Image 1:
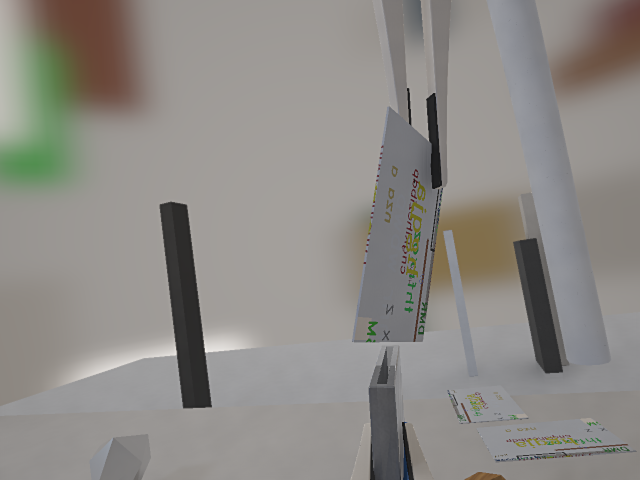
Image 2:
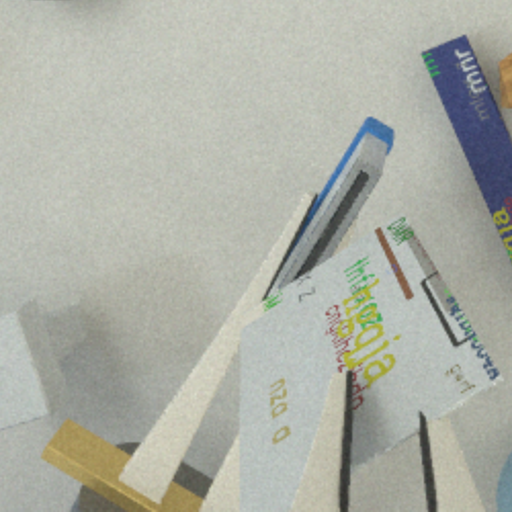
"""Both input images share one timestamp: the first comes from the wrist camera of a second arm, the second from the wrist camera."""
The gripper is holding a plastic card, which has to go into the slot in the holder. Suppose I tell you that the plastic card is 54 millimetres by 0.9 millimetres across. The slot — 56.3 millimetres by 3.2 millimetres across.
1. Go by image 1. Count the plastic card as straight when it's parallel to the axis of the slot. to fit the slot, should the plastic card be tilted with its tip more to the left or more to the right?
right

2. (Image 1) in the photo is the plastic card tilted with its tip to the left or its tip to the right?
left

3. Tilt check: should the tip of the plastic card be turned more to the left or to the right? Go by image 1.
right

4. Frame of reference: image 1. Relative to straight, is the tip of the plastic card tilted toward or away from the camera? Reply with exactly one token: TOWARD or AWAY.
TOWARD

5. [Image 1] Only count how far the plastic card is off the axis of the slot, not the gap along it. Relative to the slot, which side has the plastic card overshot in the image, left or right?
Right

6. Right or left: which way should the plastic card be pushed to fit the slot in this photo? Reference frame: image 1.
It should be pushed to the left.
